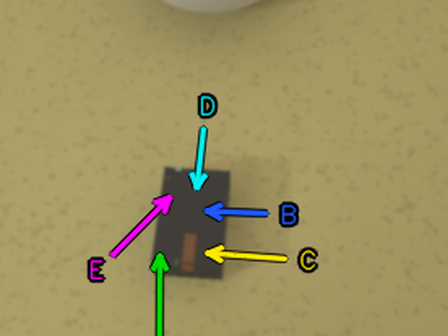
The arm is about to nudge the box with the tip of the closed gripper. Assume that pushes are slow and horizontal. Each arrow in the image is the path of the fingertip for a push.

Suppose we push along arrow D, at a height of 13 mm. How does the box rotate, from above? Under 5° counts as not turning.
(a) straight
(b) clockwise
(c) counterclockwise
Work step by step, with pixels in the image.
The push goes from (203, 128) to (197, 187).
In the image, it goes mostly down.
The center of mass is at (192, 222).
The push's line passes through the center of mass.
Pushing down, through the center of mass, slides it with almost no turn.
Answer: a
